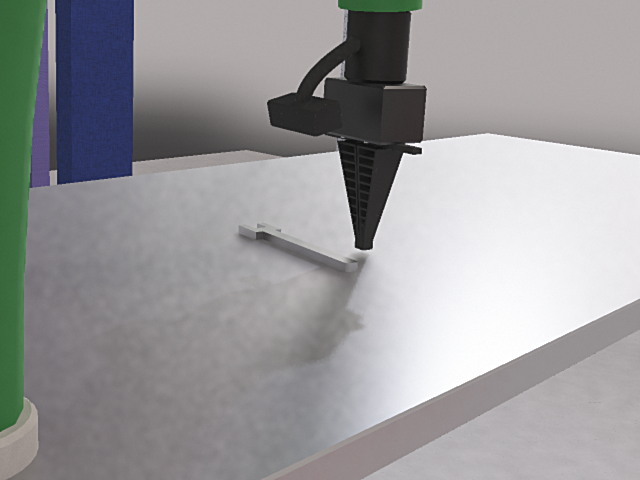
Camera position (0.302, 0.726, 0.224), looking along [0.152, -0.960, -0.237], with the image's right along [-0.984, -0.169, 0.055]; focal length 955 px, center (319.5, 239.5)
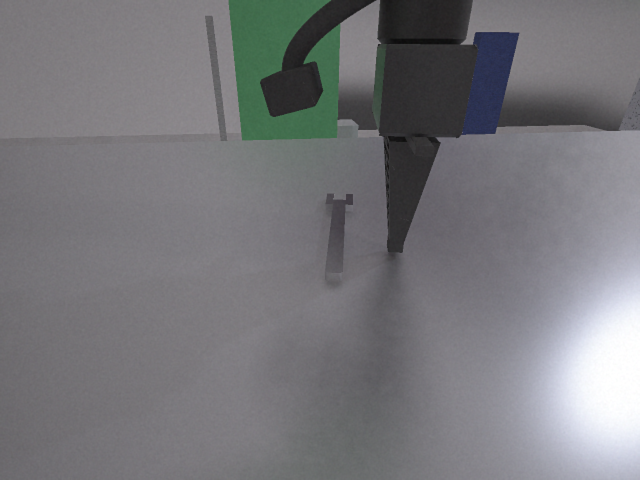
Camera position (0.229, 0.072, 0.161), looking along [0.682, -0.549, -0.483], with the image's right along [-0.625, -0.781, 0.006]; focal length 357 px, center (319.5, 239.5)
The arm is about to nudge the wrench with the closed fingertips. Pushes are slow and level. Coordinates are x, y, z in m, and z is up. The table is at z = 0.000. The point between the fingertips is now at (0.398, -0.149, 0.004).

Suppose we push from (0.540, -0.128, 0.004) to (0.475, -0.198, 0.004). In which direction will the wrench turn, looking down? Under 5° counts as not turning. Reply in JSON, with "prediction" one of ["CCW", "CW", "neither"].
{"prediction": "CW"}
